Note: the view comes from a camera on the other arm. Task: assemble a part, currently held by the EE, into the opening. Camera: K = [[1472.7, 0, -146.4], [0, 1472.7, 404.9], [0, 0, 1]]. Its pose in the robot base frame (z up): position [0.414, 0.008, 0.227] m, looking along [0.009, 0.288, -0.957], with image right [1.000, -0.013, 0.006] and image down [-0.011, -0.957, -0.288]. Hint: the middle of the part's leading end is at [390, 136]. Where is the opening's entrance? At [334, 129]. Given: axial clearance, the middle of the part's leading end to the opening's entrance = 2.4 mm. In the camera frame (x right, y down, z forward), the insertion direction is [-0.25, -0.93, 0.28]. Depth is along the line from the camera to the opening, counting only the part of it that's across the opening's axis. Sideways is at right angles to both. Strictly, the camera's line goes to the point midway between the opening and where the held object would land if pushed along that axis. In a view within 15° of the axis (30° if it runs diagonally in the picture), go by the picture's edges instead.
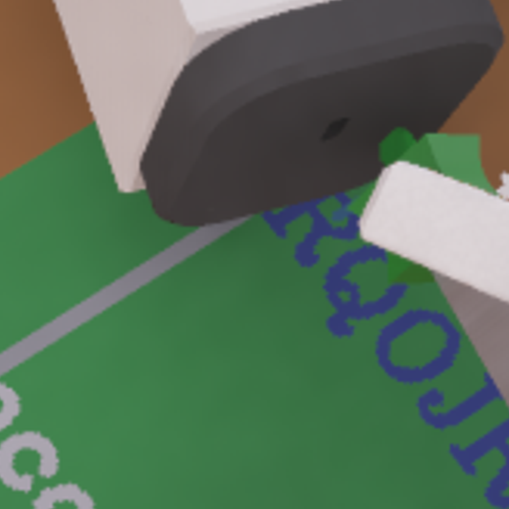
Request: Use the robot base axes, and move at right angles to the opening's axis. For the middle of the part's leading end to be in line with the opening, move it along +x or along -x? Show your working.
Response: Move right ≈ -6.3 mm, along [0.87, 0.22, 0.45]
Move to the far side ≈ -4.8 mm, along [0.44, 0.11, -0.89]
x: -6.3 × 0.87 + -4.8 × 0.44 = -7.6 mm
Final answer: -x

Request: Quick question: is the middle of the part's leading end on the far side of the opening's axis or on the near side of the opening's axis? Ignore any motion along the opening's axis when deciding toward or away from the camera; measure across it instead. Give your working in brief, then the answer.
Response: Tip at [390, 136], opening at [334, 129]
Gap along the axis ≈ 2.4 mm
Pushed straight in, it lands at [384, 121]
Its miss has a component of 11.8 px to the far side
Scale that way ≈ 2.48 px/mm
Offset = 11.8 / 2.48 = 4.8 mm
Final answer: Far side

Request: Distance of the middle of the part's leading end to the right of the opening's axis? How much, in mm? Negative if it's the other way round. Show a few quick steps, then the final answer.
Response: Tip at [390, 136], opening at [334, 129]
Gap along the axis ≈ 2.4 mm
Pushed straight in, it lands at [384, 121]
Its miss has a component of 49.1 px right
Scale that way ≈ 7.8 px/mm
Offset = 49.1 / 7.8 = 6.3 mm
Final answer: 6.3

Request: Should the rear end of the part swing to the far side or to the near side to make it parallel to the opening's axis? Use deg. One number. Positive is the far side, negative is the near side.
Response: 7

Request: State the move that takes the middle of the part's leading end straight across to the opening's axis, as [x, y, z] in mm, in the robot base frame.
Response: [-7.5, -1.9, 1.4]

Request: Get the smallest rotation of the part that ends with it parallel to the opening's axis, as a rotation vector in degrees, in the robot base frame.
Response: [9, 2, -3]

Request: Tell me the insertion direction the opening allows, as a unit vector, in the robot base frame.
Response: [-0.24, 0.97, 0.00]

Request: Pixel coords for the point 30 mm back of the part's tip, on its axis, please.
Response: [496, 317]

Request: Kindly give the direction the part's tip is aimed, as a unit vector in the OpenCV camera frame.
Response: [-0.30, -0.85, 0.42]

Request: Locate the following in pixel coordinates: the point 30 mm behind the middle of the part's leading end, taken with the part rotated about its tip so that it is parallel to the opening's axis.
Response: [471, 335]

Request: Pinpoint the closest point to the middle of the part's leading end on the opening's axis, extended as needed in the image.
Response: [340, 145]
